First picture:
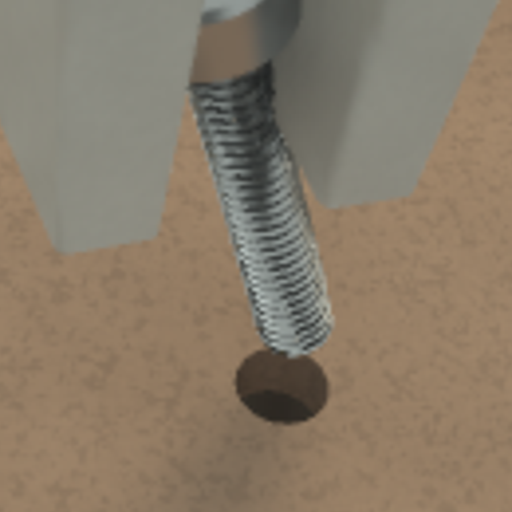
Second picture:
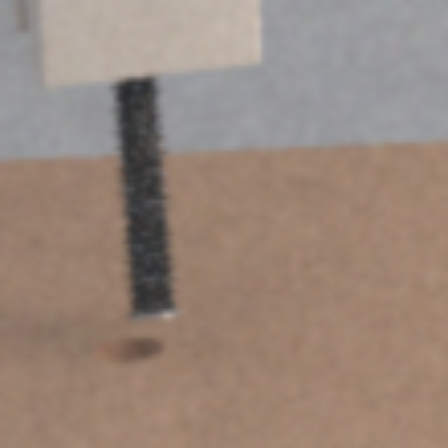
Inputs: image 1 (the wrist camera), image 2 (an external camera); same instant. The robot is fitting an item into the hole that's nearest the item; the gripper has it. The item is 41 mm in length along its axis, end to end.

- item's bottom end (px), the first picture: (296,326)
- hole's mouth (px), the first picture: (282,385)
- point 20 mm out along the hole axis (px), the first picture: (318,214)
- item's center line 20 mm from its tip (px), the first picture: (254,166)
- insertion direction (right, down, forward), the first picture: [0.03, 0.49, 0.87]
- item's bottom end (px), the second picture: (154,318)
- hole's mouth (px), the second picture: (129,349)
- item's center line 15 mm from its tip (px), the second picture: (142,170)
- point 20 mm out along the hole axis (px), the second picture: (115,161)
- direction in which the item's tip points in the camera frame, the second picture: [0.09, 0.99, -0.07]
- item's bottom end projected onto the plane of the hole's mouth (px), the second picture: (156,351)
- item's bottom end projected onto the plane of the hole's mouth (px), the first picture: (290,354)
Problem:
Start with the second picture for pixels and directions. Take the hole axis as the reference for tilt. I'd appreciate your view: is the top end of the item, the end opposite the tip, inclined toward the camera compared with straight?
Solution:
No
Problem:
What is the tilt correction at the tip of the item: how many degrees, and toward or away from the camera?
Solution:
16° away from the camera
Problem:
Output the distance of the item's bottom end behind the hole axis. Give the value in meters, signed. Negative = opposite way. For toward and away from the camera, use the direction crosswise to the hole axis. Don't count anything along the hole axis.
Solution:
-0.0014
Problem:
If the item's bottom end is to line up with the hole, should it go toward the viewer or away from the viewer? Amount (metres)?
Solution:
0.0014 m away
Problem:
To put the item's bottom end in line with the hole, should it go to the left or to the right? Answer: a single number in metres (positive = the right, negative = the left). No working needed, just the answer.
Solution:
-0.0028
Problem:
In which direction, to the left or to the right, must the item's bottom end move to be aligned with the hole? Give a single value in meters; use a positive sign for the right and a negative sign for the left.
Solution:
-0.0028
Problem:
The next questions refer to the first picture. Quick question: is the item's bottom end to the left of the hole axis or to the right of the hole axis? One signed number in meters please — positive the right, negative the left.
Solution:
0.0001
